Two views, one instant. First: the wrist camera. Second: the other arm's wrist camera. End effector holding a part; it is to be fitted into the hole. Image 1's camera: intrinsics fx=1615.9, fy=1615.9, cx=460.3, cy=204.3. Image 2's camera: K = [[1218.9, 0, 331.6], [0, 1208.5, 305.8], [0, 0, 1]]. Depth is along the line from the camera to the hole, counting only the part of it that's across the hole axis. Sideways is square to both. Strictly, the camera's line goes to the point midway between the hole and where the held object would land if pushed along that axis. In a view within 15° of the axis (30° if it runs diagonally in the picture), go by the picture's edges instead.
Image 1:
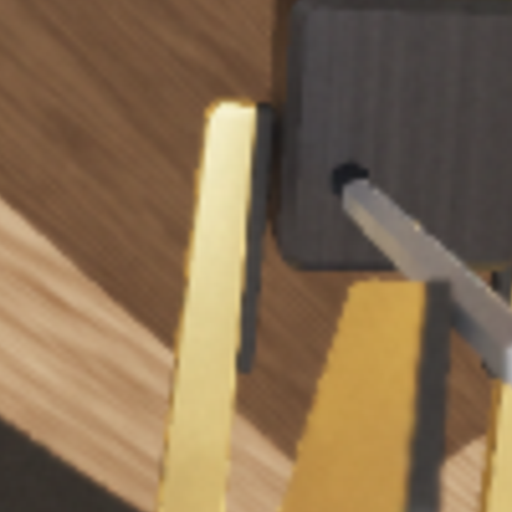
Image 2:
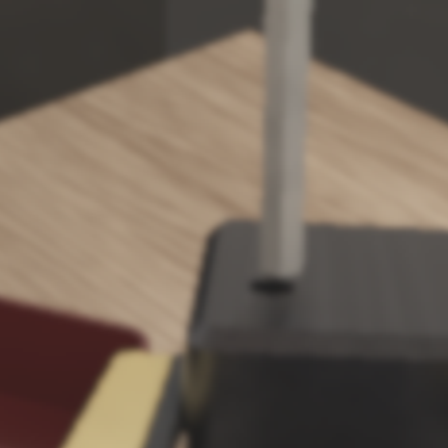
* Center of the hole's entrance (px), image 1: (349, 181)
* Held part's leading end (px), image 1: (358, 197)
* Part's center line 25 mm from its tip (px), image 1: (398, 236)
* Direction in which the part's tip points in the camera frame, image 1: [-0.22, -0.16, 0.96]
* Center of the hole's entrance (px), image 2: (271, 286)
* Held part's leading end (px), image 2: (281, 273)
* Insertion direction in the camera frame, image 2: [-0.06, 0.92, 0.39]
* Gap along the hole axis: 0.002 m
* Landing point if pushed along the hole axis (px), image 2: (280, 292)
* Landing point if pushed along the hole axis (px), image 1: (356, 192)

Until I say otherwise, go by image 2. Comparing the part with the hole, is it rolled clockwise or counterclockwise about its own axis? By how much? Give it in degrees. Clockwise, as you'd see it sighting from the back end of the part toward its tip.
Hard to tell from this view: somewhere between 21° clockwise and 11° counterclockwise. A closer look or another angle would help.

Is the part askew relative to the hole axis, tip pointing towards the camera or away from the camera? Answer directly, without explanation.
Towards

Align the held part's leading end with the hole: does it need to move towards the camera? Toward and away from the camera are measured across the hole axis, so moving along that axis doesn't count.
No

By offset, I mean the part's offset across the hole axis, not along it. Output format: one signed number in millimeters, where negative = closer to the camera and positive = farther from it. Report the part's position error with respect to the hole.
-1

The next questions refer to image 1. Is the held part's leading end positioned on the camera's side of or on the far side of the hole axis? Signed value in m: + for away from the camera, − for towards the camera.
+0.002
